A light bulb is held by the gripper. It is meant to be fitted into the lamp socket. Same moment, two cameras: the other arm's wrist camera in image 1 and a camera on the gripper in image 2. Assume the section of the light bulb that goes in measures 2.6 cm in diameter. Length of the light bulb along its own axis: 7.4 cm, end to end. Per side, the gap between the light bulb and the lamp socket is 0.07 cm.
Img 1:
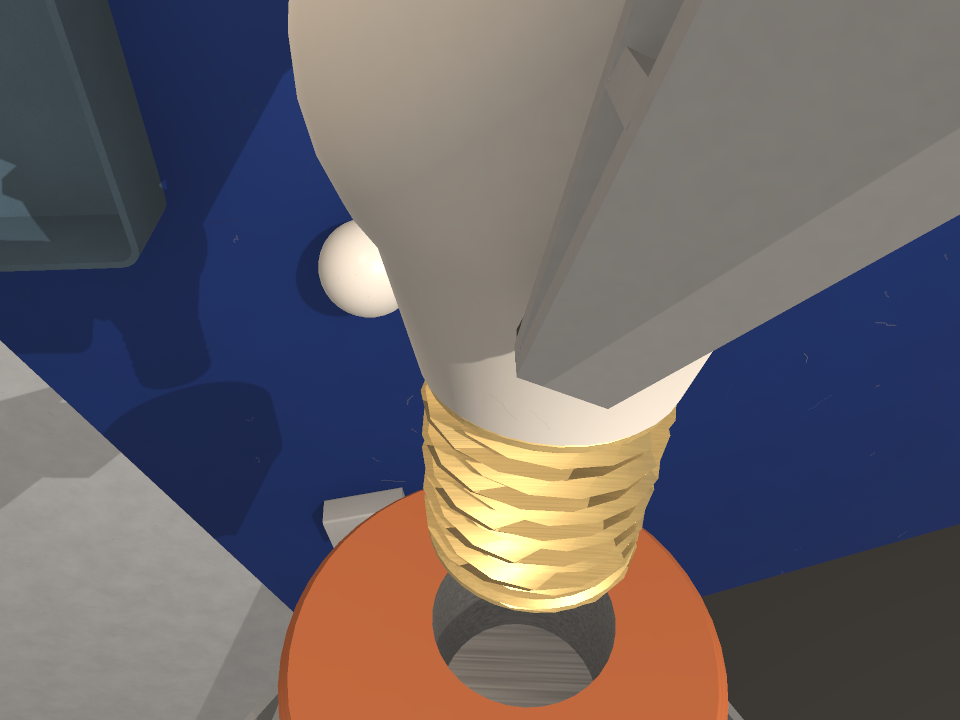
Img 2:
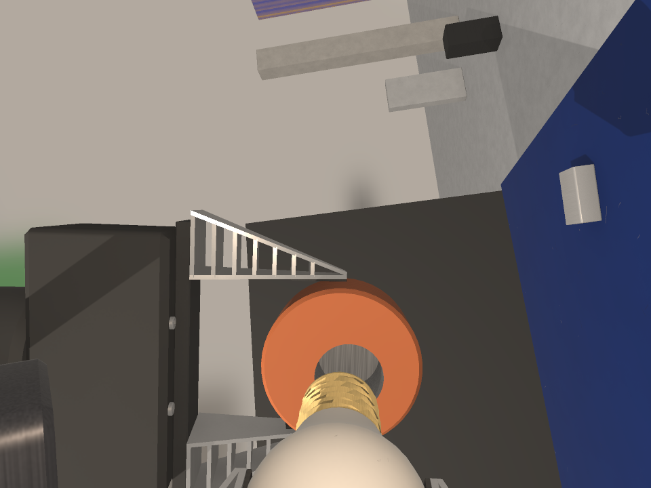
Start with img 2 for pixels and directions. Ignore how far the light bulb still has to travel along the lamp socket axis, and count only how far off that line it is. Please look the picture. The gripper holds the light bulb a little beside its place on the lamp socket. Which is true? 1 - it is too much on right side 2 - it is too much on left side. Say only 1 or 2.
2

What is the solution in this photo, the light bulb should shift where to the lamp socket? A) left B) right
B

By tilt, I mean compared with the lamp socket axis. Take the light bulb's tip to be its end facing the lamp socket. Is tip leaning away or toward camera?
toward
